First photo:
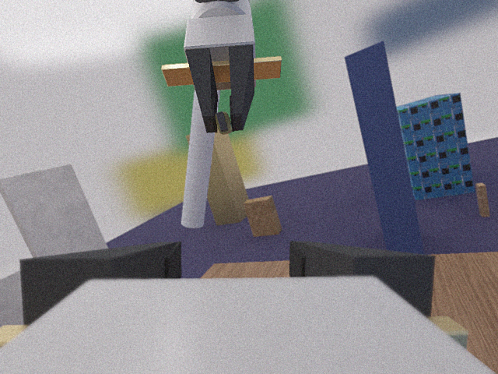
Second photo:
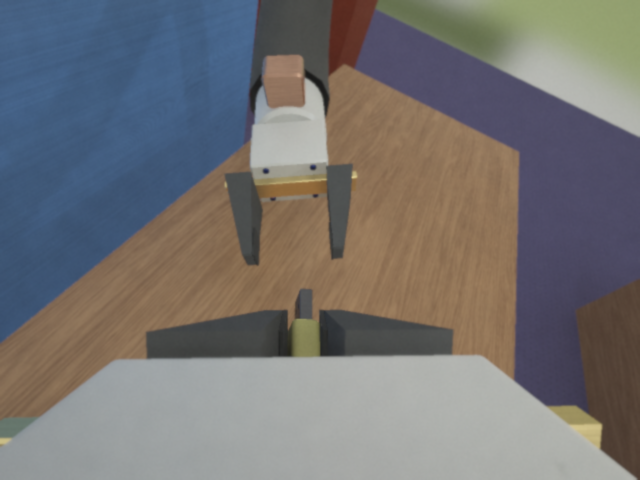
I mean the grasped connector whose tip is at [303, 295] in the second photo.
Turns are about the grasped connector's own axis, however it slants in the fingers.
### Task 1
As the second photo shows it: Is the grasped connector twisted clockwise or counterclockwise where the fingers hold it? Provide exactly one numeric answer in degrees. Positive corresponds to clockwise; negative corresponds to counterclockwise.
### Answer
11
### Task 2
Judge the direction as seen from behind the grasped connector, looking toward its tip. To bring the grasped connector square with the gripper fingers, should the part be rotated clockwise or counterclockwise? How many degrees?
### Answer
counterclockwise, 11 degrees
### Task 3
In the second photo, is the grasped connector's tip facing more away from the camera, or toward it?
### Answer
away
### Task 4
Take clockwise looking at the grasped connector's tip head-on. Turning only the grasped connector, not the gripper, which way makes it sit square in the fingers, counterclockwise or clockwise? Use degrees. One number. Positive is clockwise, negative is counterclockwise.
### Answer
11
